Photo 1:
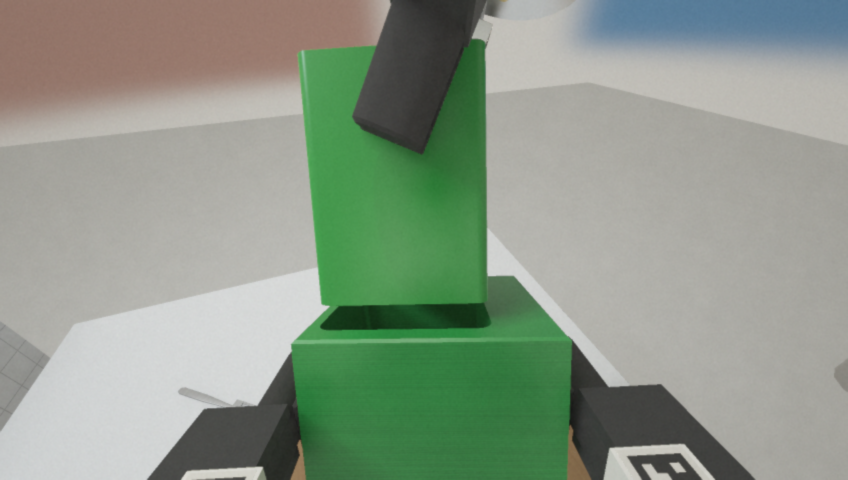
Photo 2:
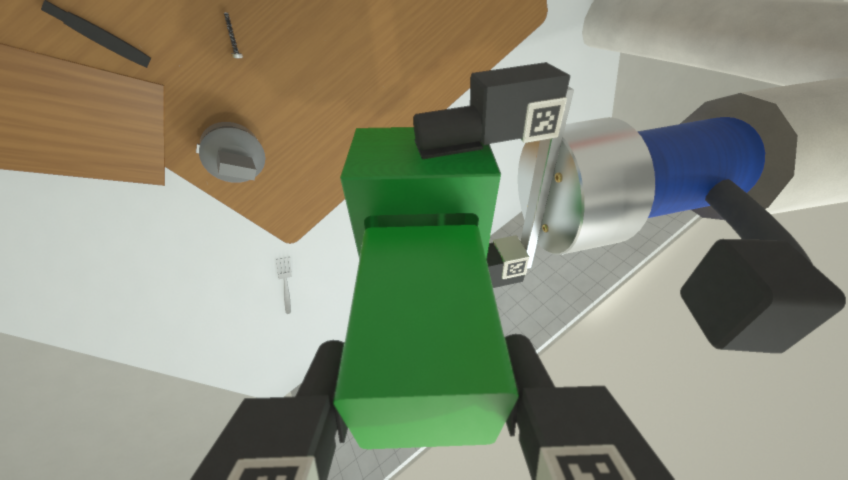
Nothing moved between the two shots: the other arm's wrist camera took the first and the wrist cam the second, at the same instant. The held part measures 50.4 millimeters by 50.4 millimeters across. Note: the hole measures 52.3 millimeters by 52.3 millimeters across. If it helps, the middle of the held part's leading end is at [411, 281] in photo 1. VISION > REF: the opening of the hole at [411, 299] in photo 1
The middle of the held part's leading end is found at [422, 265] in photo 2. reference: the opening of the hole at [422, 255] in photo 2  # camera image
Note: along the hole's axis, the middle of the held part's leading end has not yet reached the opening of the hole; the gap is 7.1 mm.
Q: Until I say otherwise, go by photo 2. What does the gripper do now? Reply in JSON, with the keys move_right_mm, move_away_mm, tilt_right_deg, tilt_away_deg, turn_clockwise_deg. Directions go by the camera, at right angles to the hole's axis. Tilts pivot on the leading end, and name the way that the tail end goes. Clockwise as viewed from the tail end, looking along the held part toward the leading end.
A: {"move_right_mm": 0.0, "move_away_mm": 0.0, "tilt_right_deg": 0, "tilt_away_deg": 0, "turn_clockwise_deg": 0}
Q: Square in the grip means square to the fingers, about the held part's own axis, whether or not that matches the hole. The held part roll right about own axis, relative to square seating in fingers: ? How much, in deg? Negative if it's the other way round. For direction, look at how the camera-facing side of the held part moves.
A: 0.0
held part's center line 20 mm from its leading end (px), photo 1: [408, 227]
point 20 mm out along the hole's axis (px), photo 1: [409, 246]
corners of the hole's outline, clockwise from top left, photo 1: [361, 281], [475, 279], [493, 328], [314, 330]
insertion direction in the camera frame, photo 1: [0.04, 0.99, 0.15]
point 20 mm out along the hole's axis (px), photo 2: [423, 286]
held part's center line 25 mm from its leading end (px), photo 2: [423, 309]
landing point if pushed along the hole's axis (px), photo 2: [422, 255]
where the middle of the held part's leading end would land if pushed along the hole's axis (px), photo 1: [411, 299]
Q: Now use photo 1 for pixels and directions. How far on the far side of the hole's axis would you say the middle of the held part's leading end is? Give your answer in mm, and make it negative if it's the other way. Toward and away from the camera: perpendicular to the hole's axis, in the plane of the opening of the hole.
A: 0
